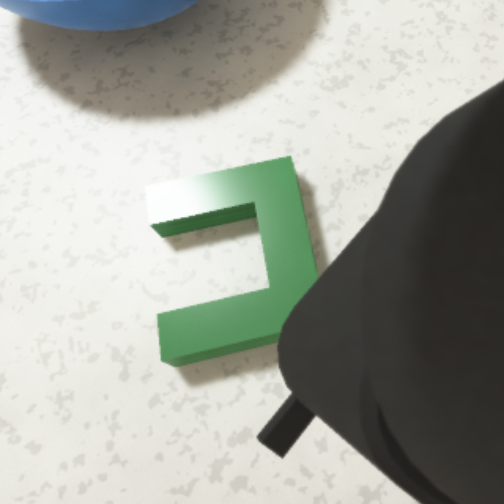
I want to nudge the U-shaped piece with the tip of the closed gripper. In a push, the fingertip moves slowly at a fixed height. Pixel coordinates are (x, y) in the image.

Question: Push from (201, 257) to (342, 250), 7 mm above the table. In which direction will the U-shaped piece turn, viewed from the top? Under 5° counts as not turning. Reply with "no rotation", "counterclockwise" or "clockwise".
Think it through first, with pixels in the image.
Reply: In the image, it goes mostly right.
The center of mass is at (248, 253).
The push's line passes through the center of mass.
Pushing right, through the center of mass, slides it with almost no turn.
Answer: no rotation
